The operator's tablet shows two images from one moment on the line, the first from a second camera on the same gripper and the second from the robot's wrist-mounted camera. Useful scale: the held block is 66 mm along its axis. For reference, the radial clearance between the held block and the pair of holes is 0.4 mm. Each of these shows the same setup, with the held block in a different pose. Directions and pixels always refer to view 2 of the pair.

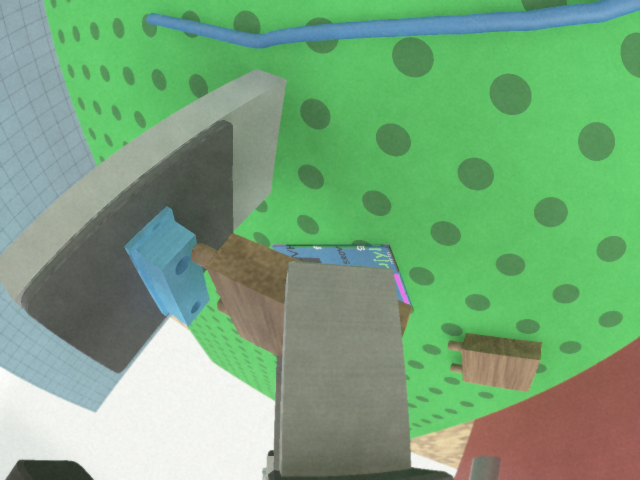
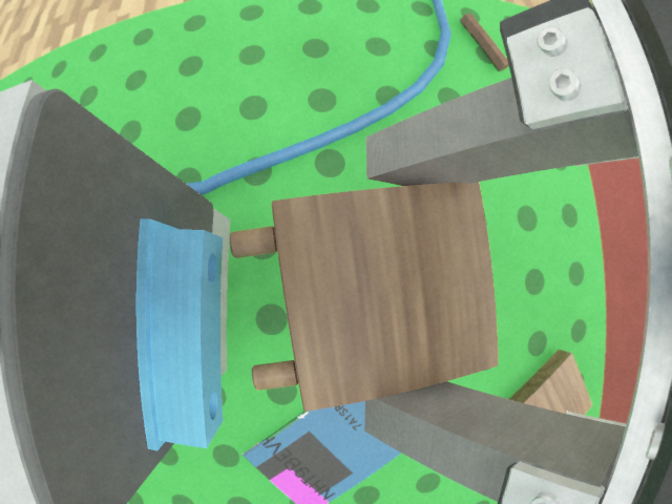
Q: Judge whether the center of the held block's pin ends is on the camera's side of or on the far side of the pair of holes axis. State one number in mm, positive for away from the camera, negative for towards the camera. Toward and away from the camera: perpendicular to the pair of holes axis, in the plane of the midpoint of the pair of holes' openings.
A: 4
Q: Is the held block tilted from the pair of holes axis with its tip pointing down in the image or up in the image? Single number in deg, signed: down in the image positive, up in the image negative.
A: 11
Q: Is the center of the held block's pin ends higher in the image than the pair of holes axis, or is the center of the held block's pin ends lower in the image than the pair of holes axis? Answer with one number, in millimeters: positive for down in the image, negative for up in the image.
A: -7
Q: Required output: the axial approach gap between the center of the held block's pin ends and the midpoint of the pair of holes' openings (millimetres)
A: 6

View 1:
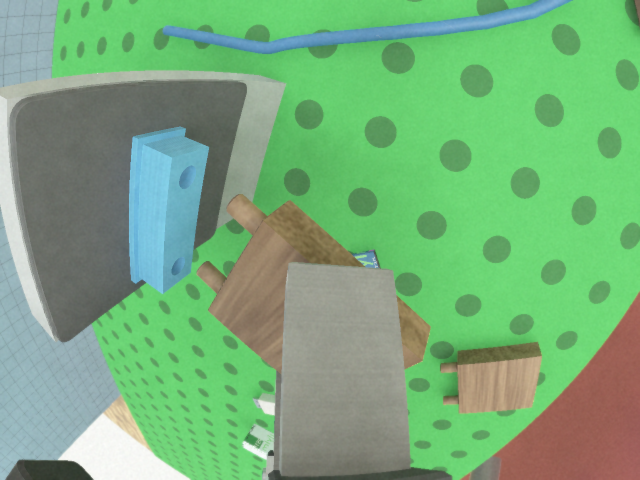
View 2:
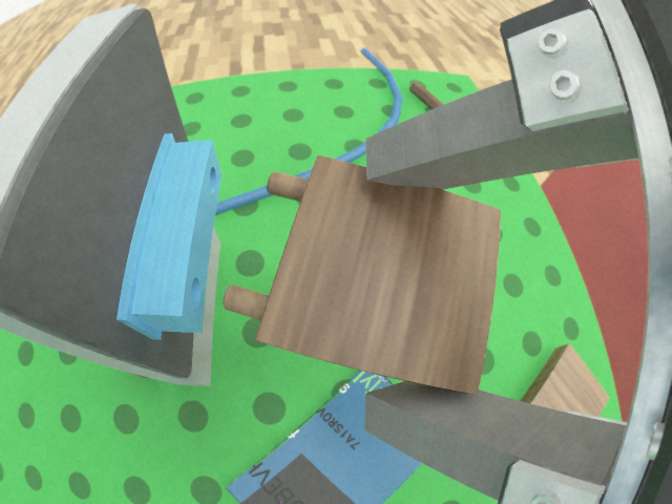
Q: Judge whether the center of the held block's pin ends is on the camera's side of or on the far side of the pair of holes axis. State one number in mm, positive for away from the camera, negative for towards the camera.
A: 2
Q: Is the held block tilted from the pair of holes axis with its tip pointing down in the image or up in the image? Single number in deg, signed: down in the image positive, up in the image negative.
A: -15
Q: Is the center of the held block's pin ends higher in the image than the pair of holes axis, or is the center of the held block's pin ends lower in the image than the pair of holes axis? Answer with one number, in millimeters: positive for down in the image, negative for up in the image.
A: 1
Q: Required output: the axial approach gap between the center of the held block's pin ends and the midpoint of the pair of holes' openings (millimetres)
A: 12

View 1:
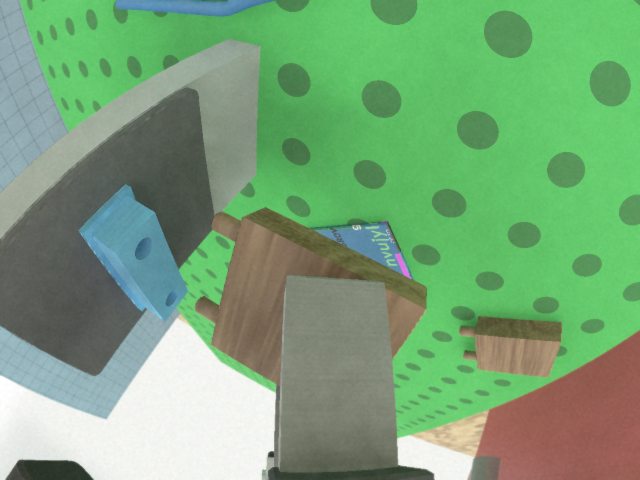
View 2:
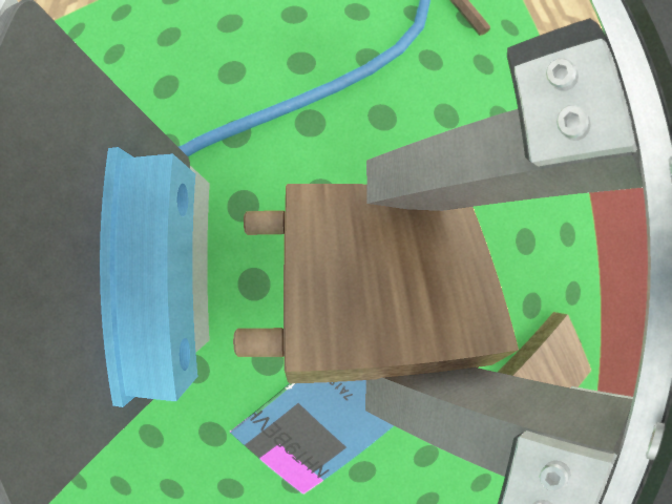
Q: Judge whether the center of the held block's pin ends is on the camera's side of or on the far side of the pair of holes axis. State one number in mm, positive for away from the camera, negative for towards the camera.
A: 13
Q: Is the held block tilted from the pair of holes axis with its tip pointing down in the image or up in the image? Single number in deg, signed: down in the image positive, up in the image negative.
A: 1
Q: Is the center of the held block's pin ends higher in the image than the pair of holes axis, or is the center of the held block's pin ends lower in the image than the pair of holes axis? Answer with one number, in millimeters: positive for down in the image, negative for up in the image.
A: 0
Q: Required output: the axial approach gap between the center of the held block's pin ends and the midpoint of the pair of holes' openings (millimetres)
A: 11

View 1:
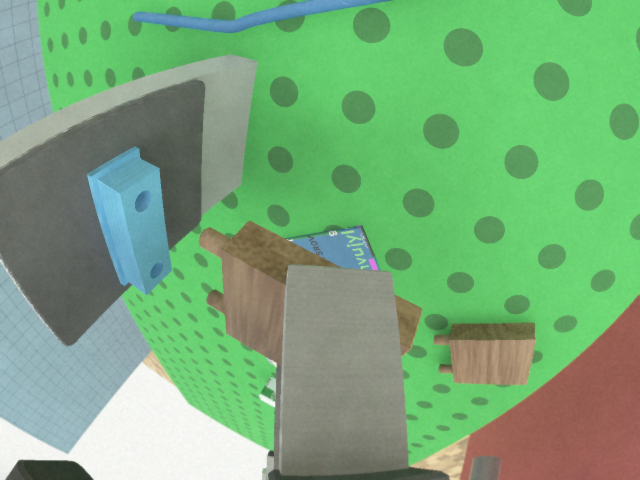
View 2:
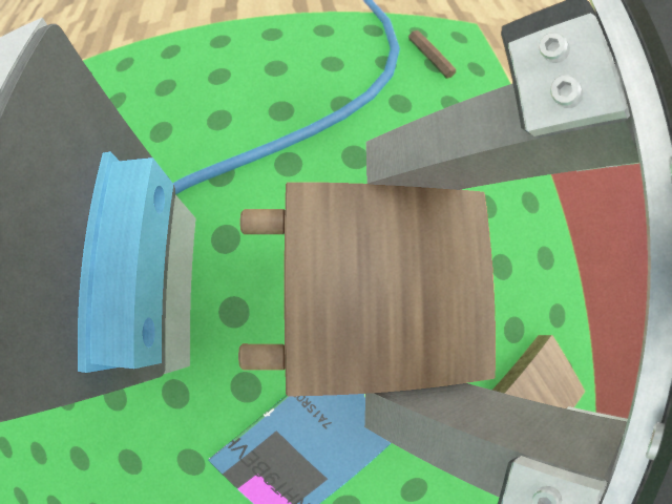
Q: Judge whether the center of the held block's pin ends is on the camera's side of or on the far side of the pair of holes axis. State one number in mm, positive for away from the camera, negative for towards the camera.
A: 4
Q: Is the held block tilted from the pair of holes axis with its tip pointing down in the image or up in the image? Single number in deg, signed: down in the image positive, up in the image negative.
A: 0
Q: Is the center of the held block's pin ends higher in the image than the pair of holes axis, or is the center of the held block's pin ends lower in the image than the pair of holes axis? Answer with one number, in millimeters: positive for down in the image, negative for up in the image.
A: 6
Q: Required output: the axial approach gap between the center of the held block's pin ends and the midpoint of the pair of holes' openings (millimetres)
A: 22

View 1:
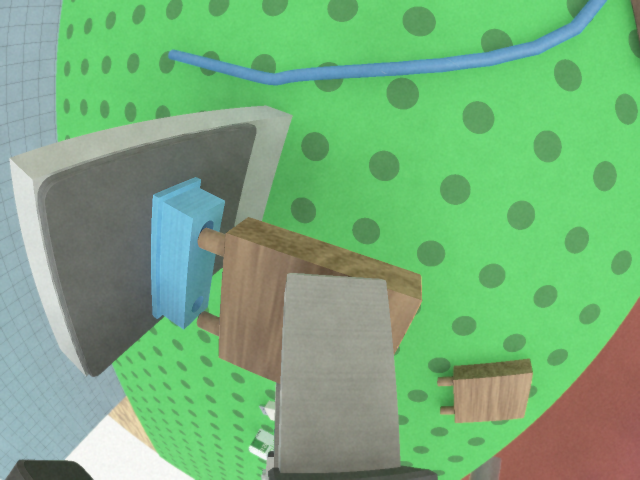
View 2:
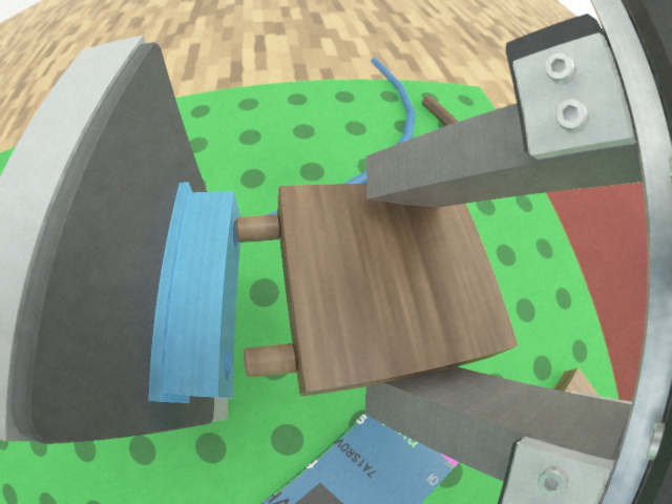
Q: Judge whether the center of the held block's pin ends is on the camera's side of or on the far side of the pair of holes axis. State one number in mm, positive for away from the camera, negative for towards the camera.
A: -4
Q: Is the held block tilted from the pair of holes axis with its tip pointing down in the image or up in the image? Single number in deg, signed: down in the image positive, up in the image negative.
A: 5
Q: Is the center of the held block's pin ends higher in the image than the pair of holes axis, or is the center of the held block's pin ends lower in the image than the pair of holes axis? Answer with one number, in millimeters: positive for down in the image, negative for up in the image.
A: -1
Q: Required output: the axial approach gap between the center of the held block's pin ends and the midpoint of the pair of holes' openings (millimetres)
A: 3
